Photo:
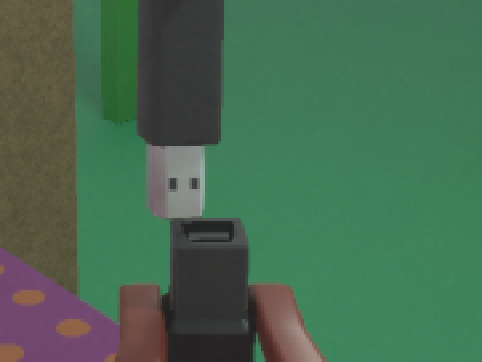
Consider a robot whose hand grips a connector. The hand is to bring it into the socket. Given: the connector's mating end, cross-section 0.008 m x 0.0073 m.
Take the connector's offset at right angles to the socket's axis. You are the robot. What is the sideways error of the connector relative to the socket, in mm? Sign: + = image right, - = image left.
-5.1 mm
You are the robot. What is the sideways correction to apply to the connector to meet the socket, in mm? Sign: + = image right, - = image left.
+5.1 mm
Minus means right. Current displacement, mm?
5.1 mm
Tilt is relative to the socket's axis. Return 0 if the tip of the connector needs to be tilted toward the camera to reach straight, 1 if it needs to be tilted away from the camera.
1
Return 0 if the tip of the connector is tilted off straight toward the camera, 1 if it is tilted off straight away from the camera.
0
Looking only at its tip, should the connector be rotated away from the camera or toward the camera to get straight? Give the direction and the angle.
Away from the camera, 10°
